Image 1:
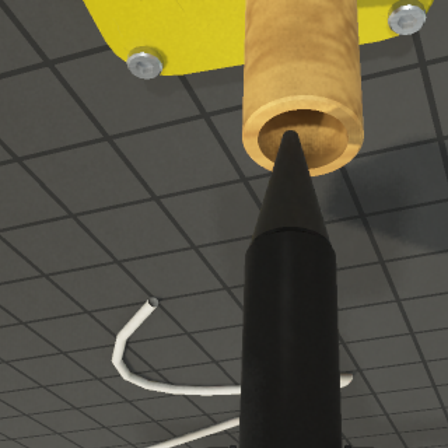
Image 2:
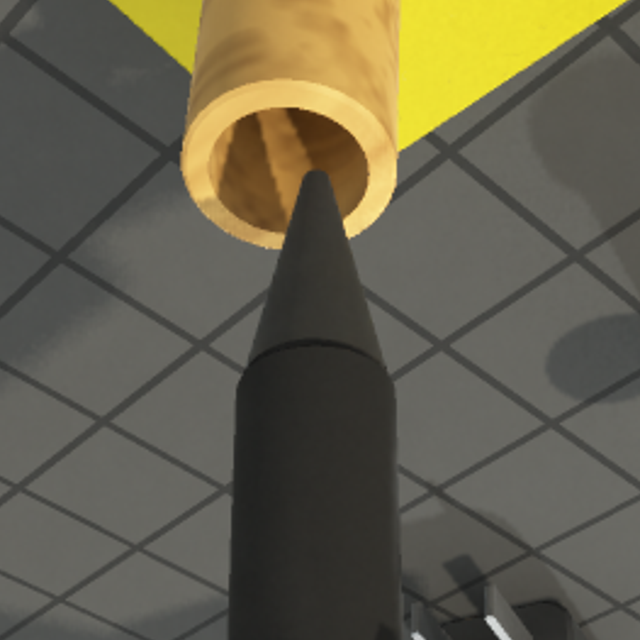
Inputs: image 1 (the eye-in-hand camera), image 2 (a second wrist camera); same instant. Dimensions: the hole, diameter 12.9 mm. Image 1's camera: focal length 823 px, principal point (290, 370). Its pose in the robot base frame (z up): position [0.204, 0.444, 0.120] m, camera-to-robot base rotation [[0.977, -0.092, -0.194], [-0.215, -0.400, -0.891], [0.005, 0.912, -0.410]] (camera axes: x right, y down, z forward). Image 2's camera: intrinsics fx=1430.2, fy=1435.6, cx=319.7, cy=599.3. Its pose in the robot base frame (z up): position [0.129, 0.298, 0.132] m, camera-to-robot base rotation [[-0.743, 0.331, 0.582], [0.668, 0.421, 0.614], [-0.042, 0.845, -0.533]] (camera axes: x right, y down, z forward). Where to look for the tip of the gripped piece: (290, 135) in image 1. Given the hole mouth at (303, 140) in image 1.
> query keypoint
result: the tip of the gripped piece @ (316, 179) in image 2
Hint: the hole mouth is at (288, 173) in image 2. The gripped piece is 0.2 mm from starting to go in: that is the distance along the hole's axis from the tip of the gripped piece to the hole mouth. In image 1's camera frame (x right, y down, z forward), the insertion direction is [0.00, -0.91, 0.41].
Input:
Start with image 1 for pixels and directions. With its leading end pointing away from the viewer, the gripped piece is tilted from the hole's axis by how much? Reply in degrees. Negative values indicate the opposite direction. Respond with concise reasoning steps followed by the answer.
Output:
Leading end at (290, 135)
30 mm back along its center line: (290, 316)
If it were straight, that would be at (291, 326)
The difference has a component of 8.6 px toward the viewer
At about 3.74 px/mm, that's 8.6 / 3.74 = 2.3 mm
Its rear end leans asin(2.3 / 30) = 4° that way, so its leading end points away from the viewer
Answer: 4
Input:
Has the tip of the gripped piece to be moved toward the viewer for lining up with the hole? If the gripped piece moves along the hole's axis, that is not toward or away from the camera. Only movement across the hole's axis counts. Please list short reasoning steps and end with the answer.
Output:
Image 1: leading end at (290, 135), hole at (303, 140)
Image 2: leading end at (316, 179), hole at (288, 173)
Let g be the gap along the axis, d the offset away from image 1's camera, and s the offset to the right in image 1
s ≈ -1.8 mm
In image 1 it looks -0.7 mm out along the axis: 0.77 g + 0.64 d + 0.01 s = -0.7
In image 2 it looks 0.3 mm out along the axis: 0.66 g - 0.62 d + 0.43 s = 0.3
Solving: g = 0.3 mm, d = -1.4 mm
Answer: No
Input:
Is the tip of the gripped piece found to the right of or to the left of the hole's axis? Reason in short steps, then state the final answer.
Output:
Leading end at (290, 135), hole at (303, 140)
Gap along the axis ≈ 0.2 mm
Pushed straight in, it lands at (290, 134)
Its miss has a component of 12.4 px to the left
Scale that way ≈ 7.09 px/mm
Offset = 12.4 / 7.09 = 1.7 mm
Answer: Left
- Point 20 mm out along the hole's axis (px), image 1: (304, 261)
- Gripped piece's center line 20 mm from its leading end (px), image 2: (315, 381)
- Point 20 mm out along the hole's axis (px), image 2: (273, 364)
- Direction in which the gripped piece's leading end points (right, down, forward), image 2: [0.00, -0.88, 0.48]
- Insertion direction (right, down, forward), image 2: [0.04, -0.84, 0.53]
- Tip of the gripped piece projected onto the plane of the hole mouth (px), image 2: (316, 177)
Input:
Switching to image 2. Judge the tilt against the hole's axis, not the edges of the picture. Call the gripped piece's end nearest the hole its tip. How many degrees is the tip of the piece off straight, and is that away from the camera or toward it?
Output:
4°, toward the camera
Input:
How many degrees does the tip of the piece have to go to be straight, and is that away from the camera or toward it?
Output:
4°, away from the camera
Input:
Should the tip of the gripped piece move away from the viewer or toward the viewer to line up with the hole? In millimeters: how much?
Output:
0.2 mm toward
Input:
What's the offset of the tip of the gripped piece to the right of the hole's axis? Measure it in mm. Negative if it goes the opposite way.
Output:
2.2
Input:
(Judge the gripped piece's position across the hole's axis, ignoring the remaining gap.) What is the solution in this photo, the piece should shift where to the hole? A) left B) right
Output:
A
